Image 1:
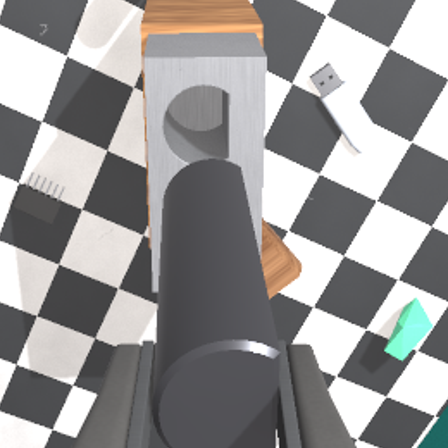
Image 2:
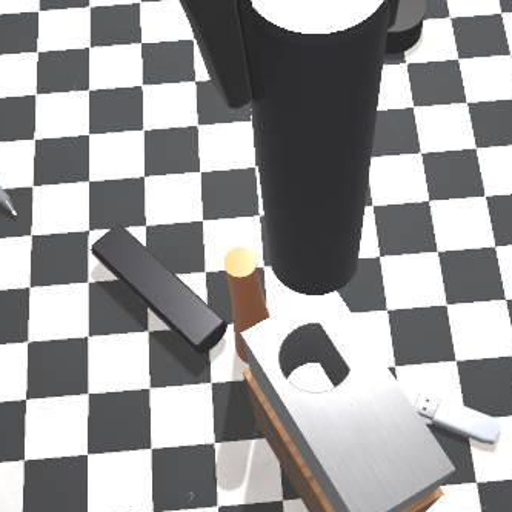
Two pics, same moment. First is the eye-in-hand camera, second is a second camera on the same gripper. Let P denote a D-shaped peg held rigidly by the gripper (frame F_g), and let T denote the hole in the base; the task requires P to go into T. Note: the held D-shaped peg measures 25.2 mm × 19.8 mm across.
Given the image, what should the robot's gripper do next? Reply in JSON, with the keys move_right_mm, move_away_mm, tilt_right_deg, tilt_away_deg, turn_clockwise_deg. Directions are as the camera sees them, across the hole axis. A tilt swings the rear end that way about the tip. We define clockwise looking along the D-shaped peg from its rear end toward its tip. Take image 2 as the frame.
{"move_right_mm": 0.6, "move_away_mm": -1.0, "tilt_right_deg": 0, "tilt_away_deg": 0, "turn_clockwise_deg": 0}

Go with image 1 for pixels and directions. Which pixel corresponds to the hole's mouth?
(203, 127)

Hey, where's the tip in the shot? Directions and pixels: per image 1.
(211, 205)

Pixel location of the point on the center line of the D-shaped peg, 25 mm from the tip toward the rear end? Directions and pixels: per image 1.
(215, 243)

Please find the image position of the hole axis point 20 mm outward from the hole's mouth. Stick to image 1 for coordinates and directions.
(205, 143)

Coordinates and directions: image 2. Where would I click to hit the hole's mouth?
(315, 357)

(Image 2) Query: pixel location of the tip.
(314, 255)

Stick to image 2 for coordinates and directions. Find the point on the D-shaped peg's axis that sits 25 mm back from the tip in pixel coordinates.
(315, 207)

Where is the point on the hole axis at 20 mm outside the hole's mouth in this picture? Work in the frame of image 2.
(315, 337)

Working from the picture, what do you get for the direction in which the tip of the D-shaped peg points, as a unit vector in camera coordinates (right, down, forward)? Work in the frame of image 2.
[0.01, 0.32, 0.95]

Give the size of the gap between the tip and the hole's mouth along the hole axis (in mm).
79.7 mm

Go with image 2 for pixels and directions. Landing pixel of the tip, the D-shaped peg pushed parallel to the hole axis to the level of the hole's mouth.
(314, 354)

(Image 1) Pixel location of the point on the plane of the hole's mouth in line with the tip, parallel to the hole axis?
(203, 123)
